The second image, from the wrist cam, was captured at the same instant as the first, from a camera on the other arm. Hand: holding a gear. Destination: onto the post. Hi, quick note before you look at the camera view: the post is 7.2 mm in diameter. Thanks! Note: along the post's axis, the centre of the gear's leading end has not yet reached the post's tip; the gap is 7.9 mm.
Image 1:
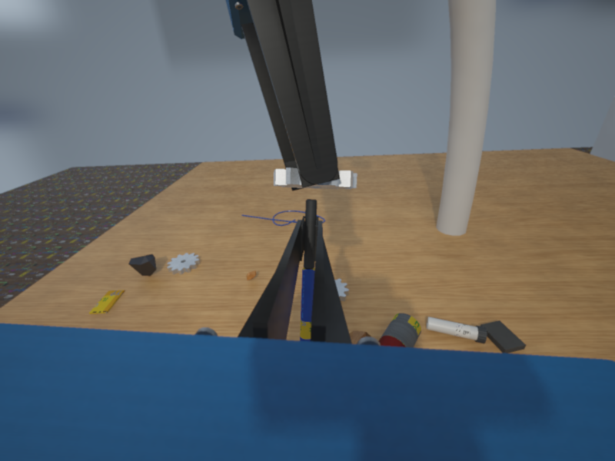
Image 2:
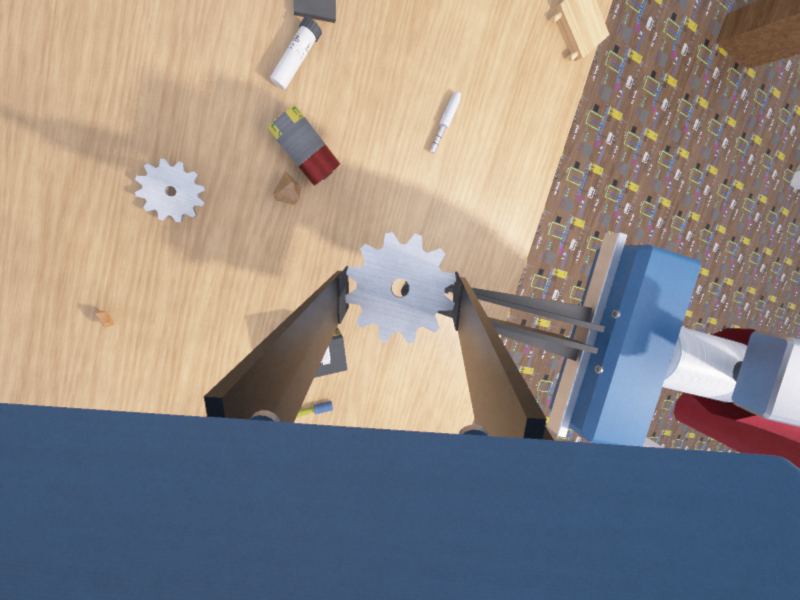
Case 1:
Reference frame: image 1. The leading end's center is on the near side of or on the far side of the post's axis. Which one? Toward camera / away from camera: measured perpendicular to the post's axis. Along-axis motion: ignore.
far side

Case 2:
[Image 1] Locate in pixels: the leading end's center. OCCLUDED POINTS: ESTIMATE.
(314, 186)

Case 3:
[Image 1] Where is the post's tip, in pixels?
(311, 199)

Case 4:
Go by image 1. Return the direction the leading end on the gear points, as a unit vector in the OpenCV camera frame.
[-0.04, 1.00, 0.08]

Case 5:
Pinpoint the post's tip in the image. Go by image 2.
(407, 291)

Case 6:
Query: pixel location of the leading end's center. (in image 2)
(400, 287)

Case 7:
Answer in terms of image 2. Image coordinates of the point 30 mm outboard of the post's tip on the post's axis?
(406, 295)

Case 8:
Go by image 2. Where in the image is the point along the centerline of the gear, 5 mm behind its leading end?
(400, 288)

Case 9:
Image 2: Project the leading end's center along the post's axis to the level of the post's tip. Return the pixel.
(401, 287)

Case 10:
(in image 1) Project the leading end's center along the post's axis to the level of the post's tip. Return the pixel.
(314, 199)
